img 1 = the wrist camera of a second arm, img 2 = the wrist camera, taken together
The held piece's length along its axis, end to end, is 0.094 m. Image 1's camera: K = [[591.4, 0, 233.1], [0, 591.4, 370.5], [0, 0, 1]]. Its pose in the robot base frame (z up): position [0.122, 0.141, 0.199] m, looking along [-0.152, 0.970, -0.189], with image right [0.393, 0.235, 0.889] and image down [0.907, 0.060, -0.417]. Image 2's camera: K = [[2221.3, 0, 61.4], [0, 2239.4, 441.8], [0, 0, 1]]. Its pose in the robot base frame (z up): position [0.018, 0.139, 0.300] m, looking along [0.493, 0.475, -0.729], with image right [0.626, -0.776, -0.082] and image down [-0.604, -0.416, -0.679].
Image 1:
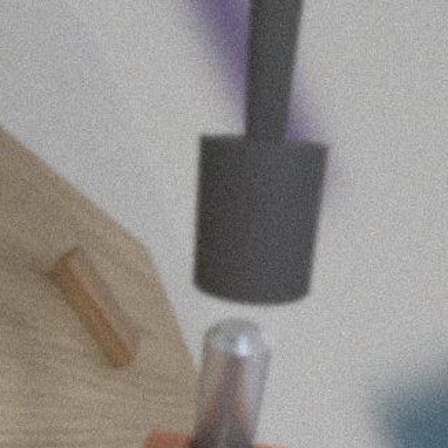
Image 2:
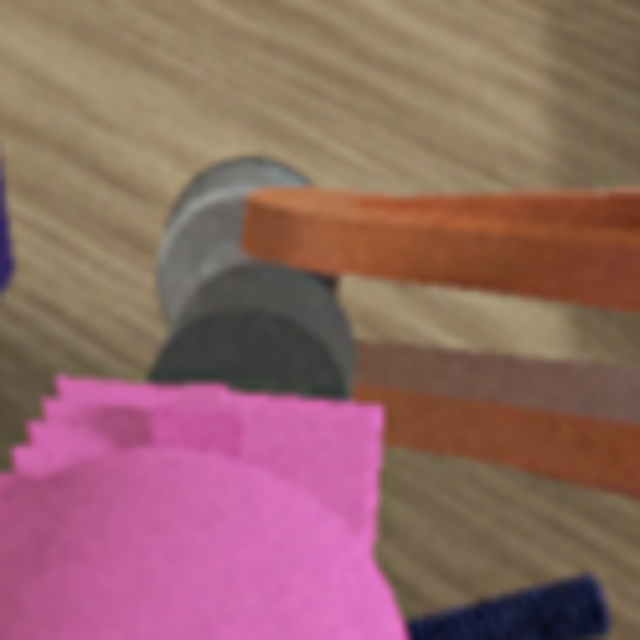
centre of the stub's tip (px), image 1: [240, 327]
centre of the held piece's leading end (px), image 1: [250, 287]
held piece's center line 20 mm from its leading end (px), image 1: [269, 83]
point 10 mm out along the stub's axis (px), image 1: [253, 242]
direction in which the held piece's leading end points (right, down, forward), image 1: [-0.07, 0.90, 0.42]
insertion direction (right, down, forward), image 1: [-0.13, 0.87, 0.47]
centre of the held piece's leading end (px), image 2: [261, 353]
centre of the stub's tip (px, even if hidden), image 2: [242, 345]
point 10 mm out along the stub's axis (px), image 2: [240, 371]
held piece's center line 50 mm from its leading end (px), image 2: [189, 602]
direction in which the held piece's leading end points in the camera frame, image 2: [0.15, -0.27, 0.95]
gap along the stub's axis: 5.4 mm
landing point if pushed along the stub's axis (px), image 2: [262, 339]
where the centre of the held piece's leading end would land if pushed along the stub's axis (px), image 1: [243, 332]
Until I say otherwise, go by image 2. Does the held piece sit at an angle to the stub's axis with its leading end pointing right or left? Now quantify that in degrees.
right, 4°
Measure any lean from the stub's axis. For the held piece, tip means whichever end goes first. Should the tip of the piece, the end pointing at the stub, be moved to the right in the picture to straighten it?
No
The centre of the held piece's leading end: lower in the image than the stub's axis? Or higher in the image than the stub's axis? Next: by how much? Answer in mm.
higher, 0.4 mm
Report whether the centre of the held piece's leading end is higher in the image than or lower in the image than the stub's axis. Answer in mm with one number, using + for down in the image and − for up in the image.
-0.4
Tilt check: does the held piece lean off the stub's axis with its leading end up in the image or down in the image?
up
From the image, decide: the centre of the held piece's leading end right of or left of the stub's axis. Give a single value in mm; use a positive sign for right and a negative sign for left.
1.4
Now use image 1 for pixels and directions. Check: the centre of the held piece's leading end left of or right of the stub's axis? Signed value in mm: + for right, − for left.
0.5
